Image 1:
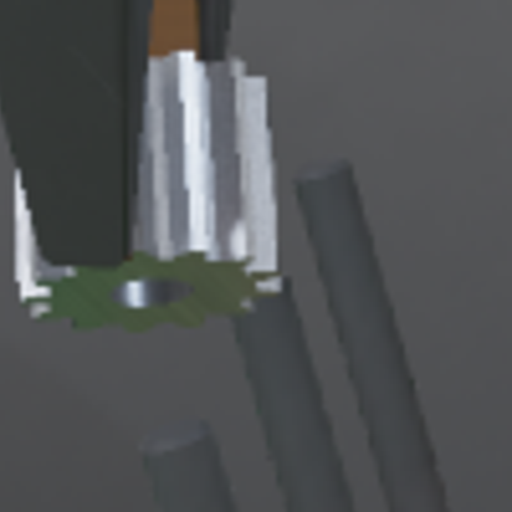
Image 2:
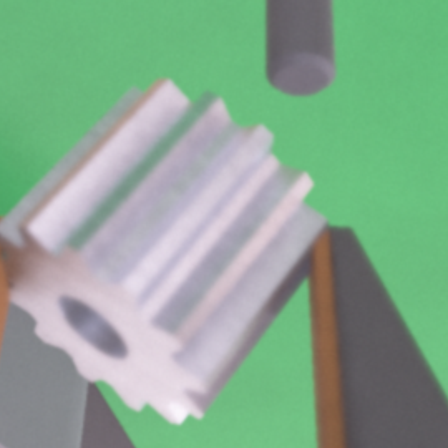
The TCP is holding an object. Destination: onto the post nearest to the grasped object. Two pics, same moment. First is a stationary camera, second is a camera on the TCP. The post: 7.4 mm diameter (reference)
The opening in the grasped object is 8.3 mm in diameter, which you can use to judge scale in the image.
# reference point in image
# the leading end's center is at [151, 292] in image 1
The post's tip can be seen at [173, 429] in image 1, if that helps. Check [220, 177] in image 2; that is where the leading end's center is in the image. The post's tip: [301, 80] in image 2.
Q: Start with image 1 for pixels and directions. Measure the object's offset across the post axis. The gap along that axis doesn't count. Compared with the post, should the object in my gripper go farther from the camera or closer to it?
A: It should go closer to the camera.
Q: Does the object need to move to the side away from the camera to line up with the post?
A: No
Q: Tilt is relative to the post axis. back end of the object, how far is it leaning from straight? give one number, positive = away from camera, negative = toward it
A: +32°
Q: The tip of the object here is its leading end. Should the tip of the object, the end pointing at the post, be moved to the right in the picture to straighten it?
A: Yes
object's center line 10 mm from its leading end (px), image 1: [146, 195]
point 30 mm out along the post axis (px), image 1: [86, 136]
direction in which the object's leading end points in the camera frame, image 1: [0.11, 0.90, -0.42]
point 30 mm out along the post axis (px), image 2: [308, 347]
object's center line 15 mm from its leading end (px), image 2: [129, 284]
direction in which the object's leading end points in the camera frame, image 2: [0.57, -0.63, 0.53]
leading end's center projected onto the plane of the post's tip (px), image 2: [222, 84]
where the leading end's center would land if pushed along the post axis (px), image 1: [184, 403]
